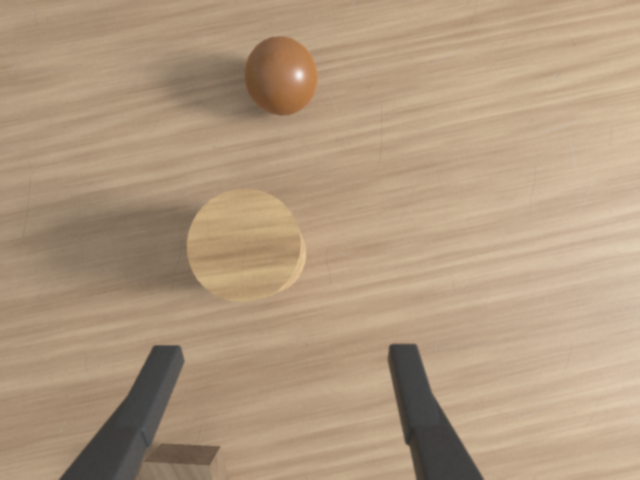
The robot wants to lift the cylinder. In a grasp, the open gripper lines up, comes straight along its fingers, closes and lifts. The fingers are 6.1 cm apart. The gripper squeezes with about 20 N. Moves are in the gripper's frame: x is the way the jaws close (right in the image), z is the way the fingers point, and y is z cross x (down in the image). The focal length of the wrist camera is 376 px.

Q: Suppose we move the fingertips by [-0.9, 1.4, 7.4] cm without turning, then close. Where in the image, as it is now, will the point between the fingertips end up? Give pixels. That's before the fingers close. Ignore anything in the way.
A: [280, 259]

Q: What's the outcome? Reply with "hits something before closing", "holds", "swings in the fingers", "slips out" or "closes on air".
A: hits something before closing

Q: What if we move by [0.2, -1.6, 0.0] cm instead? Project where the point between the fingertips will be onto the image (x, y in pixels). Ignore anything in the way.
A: [290, 309]

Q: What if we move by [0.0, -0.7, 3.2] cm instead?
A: [291, 274]

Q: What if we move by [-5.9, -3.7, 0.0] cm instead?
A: [45, 246]

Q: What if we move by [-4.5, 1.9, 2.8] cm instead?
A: [177, 334]
